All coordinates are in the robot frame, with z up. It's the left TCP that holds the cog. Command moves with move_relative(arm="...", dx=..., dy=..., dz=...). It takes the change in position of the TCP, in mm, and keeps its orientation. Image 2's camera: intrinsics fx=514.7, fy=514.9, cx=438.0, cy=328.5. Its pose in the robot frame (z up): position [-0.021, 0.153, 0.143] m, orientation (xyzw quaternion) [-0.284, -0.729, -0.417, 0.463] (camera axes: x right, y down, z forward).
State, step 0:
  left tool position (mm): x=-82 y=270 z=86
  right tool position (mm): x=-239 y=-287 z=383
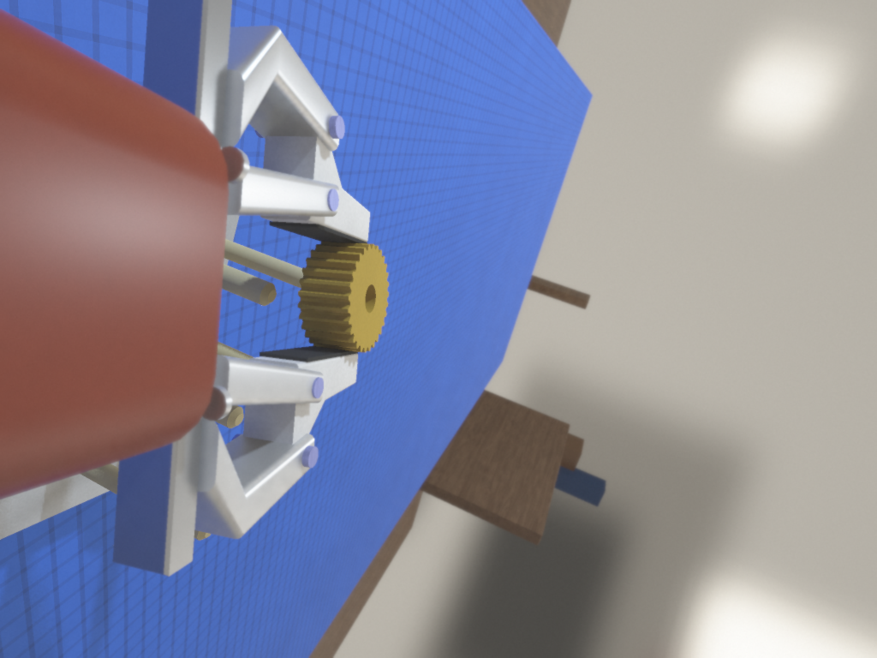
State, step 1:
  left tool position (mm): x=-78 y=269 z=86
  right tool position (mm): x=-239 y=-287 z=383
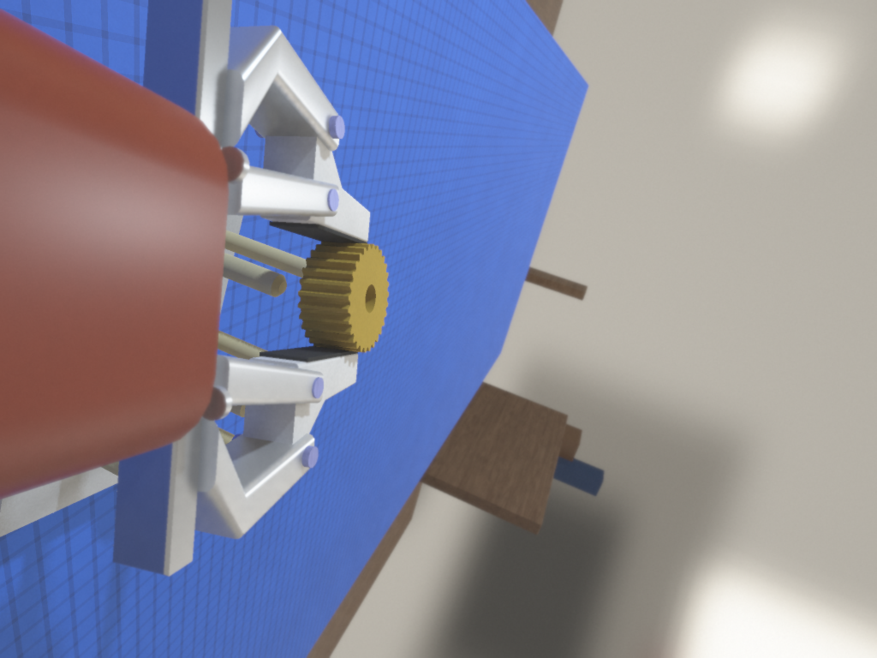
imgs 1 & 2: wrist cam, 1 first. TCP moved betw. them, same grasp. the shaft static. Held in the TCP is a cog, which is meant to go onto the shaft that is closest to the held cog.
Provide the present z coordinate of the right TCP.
383 mm
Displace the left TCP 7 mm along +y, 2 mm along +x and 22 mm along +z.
move_relative(arm="left", dx=2, dy=7, dz=22)
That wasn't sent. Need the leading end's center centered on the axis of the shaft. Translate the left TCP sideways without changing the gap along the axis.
move_relative(arm="left", dx=2, dy=1, dz=0)
